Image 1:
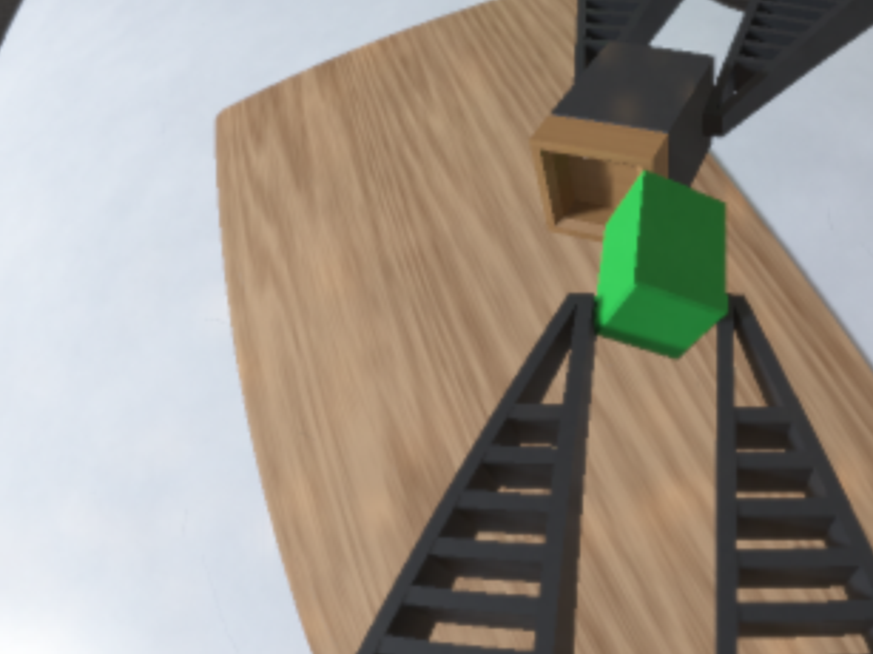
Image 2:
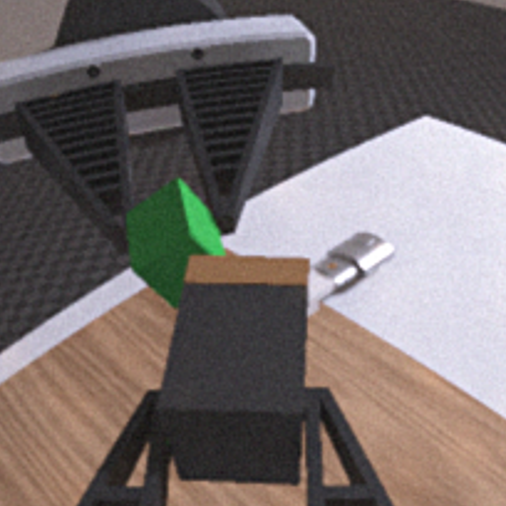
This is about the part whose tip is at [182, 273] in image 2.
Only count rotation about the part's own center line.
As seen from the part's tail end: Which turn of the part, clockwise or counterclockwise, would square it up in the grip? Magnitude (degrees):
30° counterclockwise
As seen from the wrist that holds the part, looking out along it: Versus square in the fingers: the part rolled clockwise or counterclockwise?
Clockwise
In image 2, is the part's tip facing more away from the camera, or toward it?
Toward
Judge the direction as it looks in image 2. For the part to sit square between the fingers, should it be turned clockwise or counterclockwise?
Clockwise
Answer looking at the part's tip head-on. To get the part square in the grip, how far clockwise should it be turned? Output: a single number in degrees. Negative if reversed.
30
